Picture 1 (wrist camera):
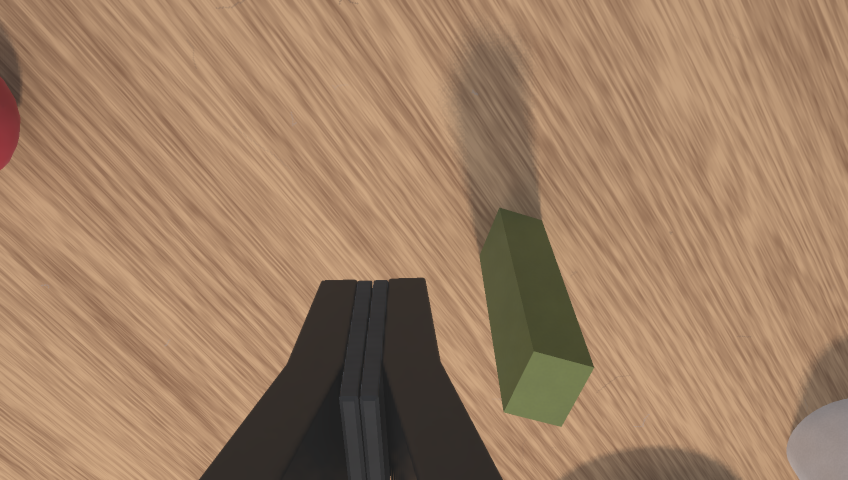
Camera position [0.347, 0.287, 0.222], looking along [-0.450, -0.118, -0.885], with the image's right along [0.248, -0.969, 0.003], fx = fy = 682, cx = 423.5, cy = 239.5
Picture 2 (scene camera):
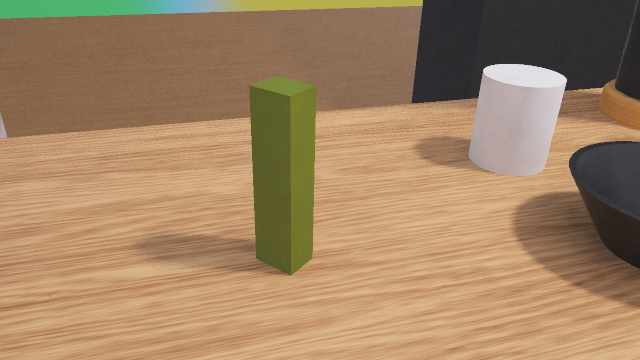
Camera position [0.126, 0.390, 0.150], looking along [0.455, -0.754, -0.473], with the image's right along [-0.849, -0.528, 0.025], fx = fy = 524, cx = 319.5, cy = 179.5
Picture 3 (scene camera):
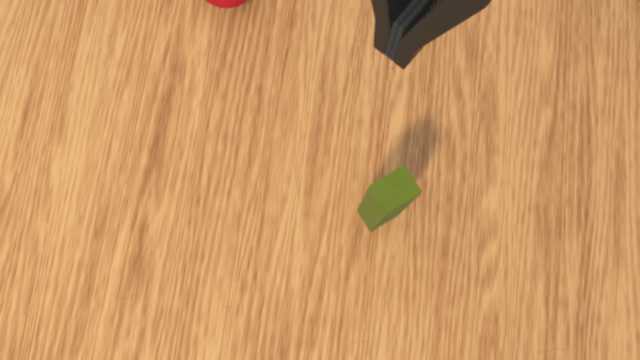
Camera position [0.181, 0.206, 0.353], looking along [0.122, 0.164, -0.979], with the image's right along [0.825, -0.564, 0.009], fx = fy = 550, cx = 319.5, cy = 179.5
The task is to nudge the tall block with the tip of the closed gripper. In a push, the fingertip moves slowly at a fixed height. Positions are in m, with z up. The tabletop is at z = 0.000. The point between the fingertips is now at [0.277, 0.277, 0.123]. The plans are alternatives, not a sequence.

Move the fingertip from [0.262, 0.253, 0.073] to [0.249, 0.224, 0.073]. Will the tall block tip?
Yes.

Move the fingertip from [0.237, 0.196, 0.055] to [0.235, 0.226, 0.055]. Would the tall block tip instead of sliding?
Yes
